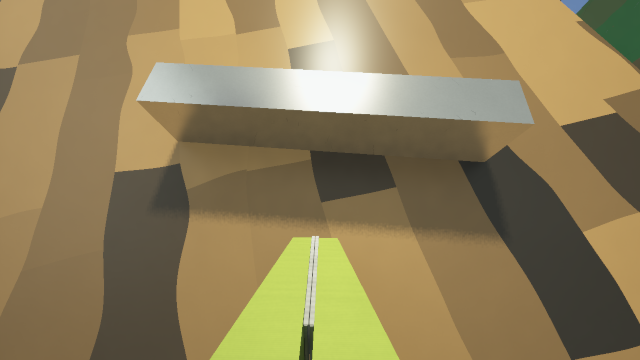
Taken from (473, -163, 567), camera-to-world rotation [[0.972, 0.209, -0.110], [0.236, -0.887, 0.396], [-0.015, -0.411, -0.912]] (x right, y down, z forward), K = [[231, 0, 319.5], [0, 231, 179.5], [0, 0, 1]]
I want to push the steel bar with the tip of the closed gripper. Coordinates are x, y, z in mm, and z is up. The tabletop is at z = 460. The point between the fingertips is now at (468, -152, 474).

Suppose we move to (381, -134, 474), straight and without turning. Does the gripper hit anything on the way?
No.

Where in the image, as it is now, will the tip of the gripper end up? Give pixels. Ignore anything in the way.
(141, 166)

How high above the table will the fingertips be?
14 mm

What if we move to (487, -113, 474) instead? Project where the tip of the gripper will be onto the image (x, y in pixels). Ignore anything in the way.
(378, 174)

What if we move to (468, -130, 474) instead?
(327, 200)

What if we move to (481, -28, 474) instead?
(387, 45)

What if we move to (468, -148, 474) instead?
(318, 240)

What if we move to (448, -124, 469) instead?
(289, 181)
